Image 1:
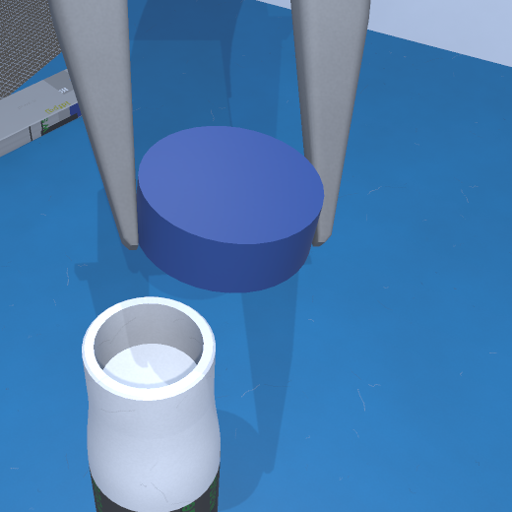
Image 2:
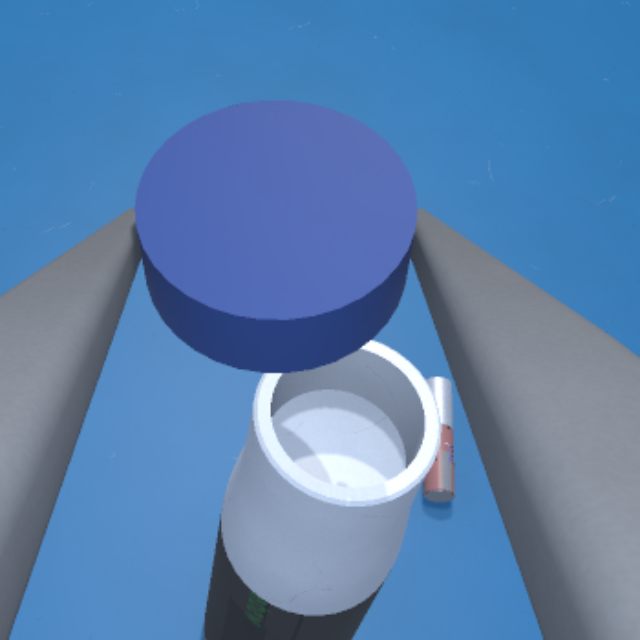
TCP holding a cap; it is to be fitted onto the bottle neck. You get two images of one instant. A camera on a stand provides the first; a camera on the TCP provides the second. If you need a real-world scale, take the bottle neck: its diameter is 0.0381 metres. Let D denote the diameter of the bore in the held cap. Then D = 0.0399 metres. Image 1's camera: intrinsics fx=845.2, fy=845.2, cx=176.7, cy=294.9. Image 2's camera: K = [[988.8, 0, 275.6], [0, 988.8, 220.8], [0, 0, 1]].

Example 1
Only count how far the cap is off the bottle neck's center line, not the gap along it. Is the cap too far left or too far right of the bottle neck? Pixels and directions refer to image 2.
left
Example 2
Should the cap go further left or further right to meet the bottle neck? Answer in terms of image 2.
right
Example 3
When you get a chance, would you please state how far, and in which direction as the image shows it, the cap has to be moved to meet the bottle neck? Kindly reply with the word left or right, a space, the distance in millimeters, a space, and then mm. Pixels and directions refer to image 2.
right 19.6 mm
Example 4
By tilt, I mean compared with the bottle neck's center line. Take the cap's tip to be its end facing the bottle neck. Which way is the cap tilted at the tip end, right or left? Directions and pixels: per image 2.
Right
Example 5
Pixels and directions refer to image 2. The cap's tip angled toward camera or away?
away
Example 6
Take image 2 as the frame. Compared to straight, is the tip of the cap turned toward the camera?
No
